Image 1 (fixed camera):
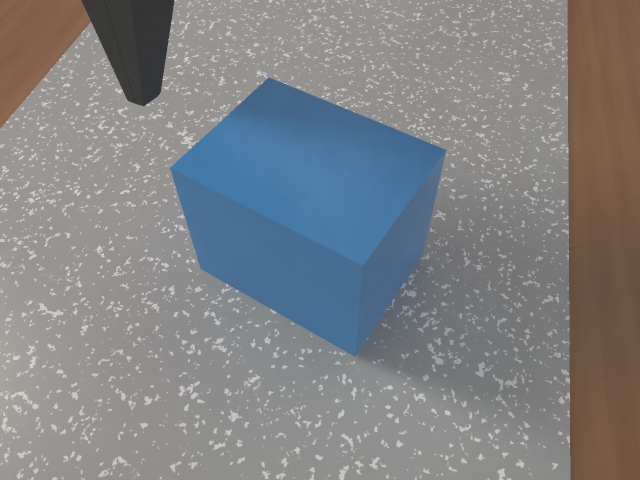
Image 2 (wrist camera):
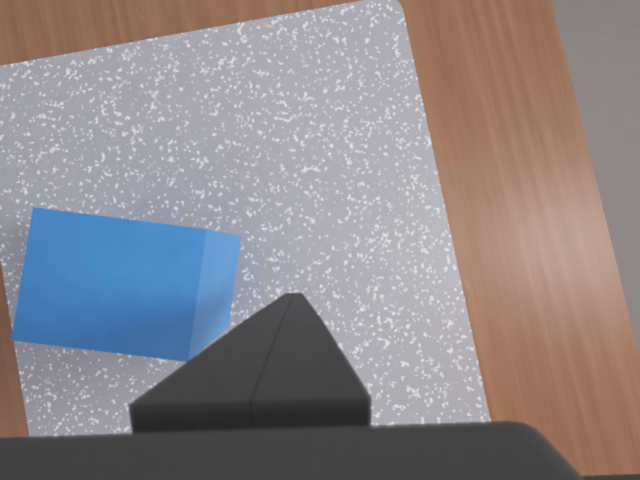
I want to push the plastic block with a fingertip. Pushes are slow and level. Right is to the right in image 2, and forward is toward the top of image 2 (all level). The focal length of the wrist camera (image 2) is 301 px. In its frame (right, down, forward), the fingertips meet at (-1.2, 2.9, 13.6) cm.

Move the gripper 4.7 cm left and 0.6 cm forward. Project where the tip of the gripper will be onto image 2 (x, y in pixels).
(189, 291)

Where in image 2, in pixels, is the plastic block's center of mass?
(149, 277)

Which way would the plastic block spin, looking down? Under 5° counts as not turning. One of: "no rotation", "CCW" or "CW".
no rotation

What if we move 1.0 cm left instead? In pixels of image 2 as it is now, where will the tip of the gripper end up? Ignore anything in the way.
(272, 303)

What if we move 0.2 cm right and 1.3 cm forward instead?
(298, 275)

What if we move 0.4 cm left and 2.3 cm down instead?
(289, 296)

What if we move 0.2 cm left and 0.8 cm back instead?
(290, 322)

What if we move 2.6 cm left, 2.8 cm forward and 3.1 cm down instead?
(252, 243)

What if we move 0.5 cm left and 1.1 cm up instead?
(280, 308)
